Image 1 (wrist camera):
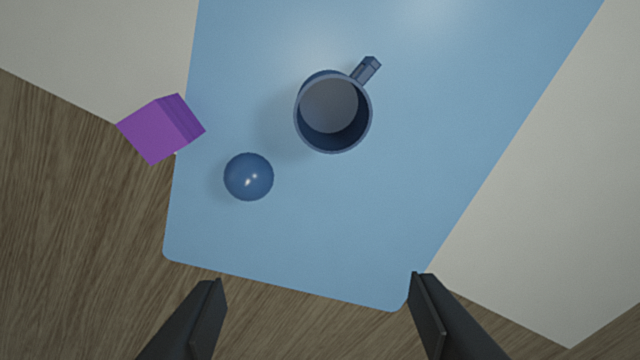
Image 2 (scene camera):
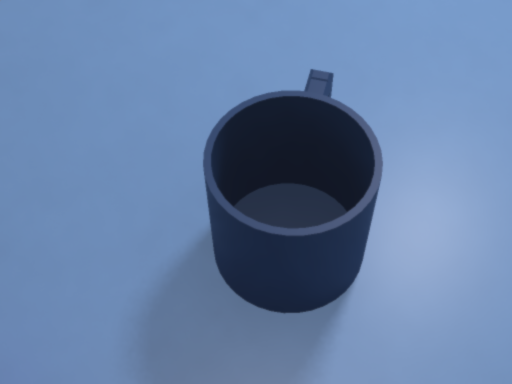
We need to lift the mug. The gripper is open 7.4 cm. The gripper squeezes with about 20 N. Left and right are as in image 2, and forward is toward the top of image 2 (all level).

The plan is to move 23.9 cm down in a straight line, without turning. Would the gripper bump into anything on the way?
Yes
